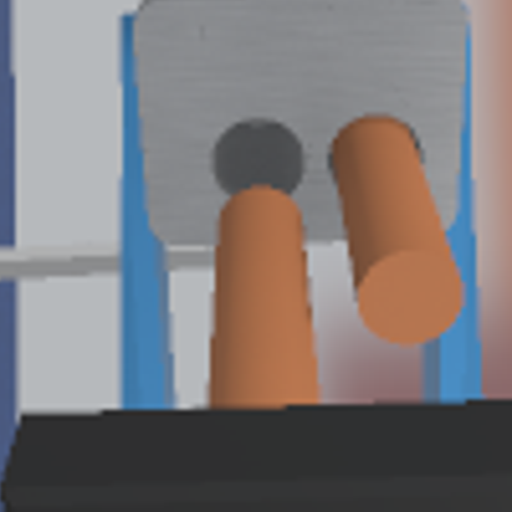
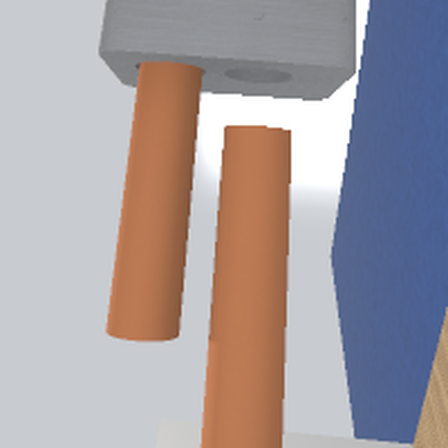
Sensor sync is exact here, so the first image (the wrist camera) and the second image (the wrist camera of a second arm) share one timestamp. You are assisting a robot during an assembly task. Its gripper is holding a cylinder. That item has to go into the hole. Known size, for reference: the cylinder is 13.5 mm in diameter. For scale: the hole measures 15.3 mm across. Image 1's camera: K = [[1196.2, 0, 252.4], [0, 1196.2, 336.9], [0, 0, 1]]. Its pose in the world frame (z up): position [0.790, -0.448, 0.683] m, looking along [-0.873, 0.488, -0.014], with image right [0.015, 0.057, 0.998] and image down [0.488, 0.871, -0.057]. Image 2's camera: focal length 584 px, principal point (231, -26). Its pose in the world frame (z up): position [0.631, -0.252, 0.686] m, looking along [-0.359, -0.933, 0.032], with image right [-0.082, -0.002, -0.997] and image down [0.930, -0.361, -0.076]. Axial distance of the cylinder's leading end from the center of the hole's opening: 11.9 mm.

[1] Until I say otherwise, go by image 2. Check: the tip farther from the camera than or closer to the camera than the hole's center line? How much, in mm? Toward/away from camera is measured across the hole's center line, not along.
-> Closer, 6.1 mm
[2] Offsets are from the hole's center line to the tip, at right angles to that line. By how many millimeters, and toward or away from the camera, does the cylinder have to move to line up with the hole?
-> 6.1 mm away from the camera.
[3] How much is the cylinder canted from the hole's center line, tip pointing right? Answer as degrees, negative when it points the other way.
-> 0
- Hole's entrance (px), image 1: (258, 163)
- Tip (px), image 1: (260, 227)
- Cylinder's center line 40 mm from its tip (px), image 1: (262, 354)
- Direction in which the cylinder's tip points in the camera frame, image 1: [0.00, -0.49, 0.87]
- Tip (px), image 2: (258, 129)
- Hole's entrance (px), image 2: (259, 76)
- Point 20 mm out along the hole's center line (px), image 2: (254, 173)
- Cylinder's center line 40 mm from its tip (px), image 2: (245, 365)
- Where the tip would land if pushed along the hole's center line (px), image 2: (261, 70)
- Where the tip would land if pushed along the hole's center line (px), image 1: (259, 197)
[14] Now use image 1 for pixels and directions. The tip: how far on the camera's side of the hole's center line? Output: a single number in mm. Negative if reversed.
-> -6.1
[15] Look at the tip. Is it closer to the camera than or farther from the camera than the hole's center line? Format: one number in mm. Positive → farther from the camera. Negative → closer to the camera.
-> 6.1
